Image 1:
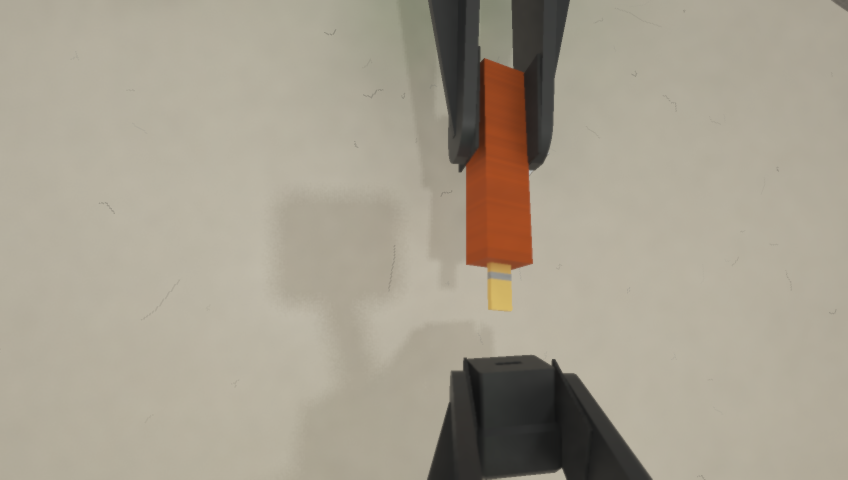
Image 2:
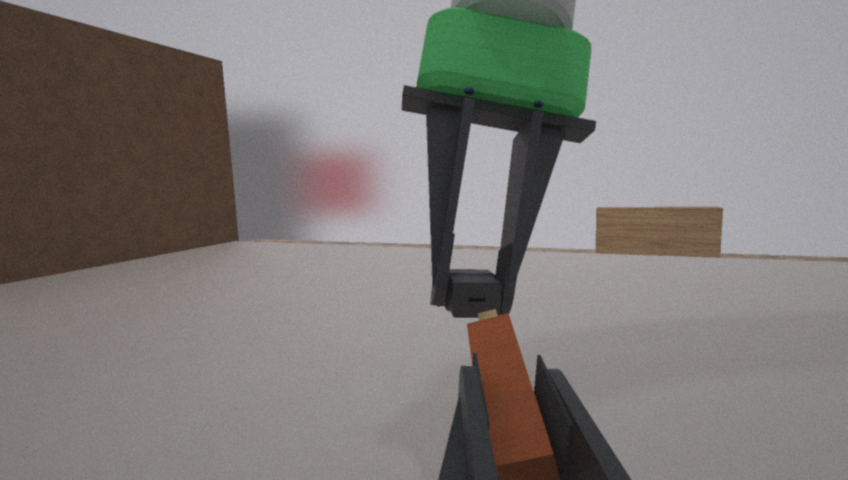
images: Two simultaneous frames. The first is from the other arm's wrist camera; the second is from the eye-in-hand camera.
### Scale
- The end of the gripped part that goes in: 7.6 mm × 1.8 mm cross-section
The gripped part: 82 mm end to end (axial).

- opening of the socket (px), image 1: (508, 363)
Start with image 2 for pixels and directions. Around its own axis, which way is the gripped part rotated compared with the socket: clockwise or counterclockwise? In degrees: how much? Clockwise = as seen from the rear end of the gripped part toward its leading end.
counterclockwise, 18°
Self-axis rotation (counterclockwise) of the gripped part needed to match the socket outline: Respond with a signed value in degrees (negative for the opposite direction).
-18
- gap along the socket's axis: 15.4 mm
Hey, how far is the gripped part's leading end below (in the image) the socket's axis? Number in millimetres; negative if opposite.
2.0
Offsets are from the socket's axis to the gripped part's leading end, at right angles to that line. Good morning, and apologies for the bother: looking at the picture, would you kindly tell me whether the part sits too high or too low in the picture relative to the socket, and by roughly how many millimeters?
Too low, by 2.0 mm
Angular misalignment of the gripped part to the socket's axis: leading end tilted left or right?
right
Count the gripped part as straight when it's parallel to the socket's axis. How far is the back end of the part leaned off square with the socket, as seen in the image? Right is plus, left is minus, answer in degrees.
-5°
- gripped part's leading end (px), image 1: (500, 310)
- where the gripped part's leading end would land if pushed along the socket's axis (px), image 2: (480, 304)
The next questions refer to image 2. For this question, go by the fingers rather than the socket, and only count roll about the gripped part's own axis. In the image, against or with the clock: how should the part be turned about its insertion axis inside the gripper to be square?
with the clock
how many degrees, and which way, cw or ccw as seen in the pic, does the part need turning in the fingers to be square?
18° cw
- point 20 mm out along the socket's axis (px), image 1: (506, 295)
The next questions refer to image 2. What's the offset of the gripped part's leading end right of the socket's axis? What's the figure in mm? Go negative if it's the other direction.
1.5
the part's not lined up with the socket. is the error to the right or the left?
to the right
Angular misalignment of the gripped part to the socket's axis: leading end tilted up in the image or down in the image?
up
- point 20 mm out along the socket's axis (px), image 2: (486, 311)
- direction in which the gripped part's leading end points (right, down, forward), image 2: [0.02, -0.34, 0.94]
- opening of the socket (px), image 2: (476, 300)
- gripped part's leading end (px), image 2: (487, 313)
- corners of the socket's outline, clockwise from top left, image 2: (468, 297), (485, 297), (485, 302), (468, 302)
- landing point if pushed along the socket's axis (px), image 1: (501, 361)
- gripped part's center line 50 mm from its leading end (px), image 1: (496, 158)
